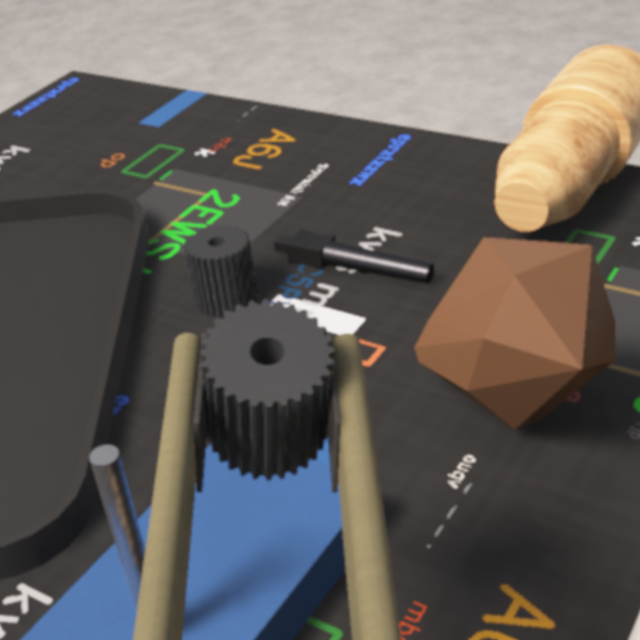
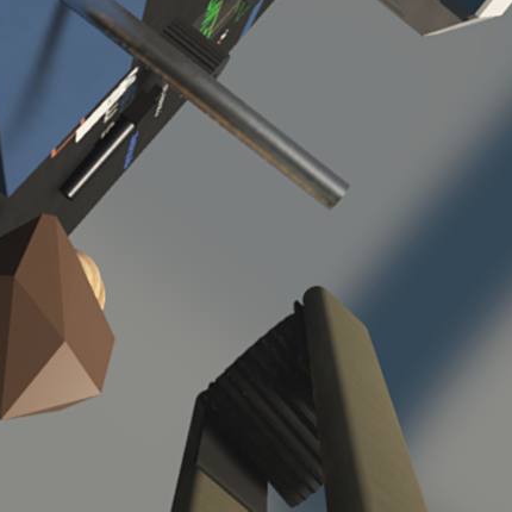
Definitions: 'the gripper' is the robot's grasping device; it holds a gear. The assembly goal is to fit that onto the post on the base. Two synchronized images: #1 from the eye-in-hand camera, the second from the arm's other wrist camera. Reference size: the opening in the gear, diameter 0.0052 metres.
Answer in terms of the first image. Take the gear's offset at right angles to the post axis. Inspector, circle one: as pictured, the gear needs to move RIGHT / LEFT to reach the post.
Left
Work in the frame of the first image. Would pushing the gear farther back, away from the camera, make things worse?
No
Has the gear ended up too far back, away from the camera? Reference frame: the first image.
No
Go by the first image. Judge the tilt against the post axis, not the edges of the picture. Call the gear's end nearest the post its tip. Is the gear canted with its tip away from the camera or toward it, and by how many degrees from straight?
Tip away from the camera, 16.6°
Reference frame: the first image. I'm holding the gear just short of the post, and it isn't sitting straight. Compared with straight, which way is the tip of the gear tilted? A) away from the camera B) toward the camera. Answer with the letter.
A
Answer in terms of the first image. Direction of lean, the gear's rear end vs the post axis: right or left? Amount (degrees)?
Right, 3.0°
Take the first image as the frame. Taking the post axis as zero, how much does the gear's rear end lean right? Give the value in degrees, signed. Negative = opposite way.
3.0
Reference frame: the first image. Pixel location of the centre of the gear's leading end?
(267, 427)
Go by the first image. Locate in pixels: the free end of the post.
(104, 455)
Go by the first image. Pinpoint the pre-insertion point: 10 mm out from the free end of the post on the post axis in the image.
(91, 410)
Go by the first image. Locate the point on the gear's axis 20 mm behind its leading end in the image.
(267, 355)
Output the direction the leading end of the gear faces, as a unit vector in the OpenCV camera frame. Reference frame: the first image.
[0.00, 0.59, 0.81]
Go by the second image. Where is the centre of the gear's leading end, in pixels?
(246, 356)
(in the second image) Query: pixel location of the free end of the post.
(339, 197)
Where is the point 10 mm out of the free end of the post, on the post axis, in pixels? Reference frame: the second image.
(390, 237)
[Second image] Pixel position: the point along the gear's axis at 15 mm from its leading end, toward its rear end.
(311, 429)
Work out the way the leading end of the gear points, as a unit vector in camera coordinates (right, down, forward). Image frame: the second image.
[-0.67, -0.72, 0.19]
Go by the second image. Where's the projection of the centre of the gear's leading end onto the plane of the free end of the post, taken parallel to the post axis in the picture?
(225, 340)
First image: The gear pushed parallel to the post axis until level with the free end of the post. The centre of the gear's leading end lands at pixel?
(270, 446)
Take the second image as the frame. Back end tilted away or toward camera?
toward
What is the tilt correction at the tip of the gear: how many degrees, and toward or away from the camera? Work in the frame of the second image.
13.9° toward the camera
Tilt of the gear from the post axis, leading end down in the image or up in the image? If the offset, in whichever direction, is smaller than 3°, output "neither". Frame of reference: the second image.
Up
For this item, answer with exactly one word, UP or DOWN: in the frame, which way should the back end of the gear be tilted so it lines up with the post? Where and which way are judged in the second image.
UP
